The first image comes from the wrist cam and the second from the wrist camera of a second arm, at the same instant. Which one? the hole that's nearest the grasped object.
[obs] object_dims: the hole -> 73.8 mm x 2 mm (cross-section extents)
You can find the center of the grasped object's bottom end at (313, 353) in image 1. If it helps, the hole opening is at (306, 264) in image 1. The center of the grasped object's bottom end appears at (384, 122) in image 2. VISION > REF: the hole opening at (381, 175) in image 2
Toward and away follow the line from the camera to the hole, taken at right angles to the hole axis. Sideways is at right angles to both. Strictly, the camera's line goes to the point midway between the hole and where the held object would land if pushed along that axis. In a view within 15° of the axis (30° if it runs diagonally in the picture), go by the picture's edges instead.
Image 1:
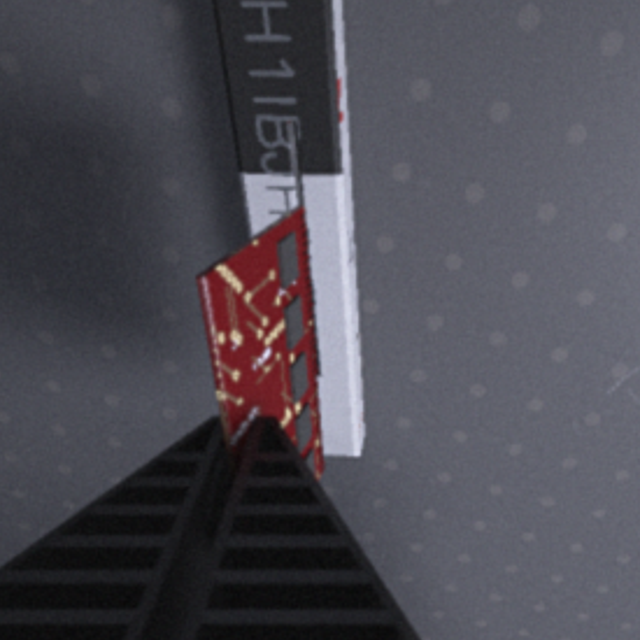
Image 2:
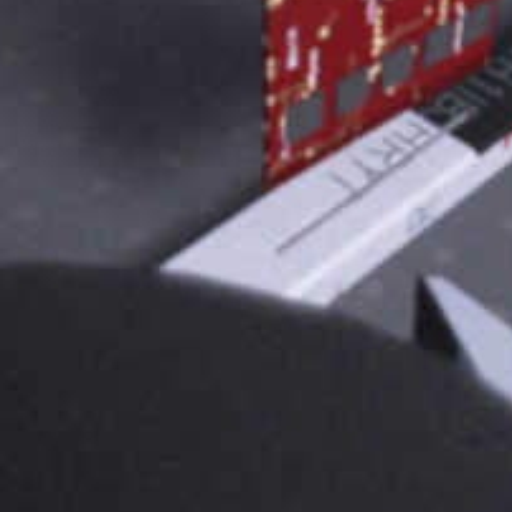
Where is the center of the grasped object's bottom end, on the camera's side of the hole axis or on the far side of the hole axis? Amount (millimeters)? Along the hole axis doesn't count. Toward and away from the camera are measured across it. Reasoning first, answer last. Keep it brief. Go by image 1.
Image 1: leading end at (313, 353), hole at (306, 264)
Image 2: leading end at (384, 122), hole at (381, 175)
Let g be the gap along the axis, d the offset away from image 1's camera, and s the offset to the right in image 1
s ≈ 11.1 mm
In image 1 it looks 18.5 mm out along the axis: 0.44 g + 0.89 d - 0.06 s = 18.5
In image 2 it looks 11.5 mm out along the axis: 0.73 g - 0.34 d - 0.59 s = 11.5
Solving: g = 28.2 mm, d = 7.6 mm
Answer: far side, 7.6 mm

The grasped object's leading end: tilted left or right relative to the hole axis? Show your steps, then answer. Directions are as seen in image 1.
Leading end at (313, 353)
30 mm back along its center line: (267, 415)
If it were straight, that would be at (286, 424)
The difference has a component of 20.6 px left
At about 4.75 px/mm, that's 20.6 / 4.75 = 4.3 mm
Its back end leans asin(4.3 / 30) = 8° that way, so its leading end points right
Answer: right

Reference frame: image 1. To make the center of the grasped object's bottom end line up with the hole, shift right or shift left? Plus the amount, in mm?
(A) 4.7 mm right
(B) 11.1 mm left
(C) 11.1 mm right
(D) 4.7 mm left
B
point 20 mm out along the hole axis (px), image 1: (290, 296)
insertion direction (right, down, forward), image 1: [0.07, -0.60, 0.80]
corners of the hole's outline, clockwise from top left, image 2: (276, 245), (466, 109), (472, 113), (282, 250)
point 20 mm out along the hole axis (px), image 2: (391, 113)
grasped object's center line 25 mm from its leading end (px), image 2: (392, 19)
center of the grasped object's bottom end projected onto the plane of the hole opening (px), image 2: (370, 212)
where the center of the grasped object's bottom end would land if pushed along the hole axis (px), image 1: (332, 303)
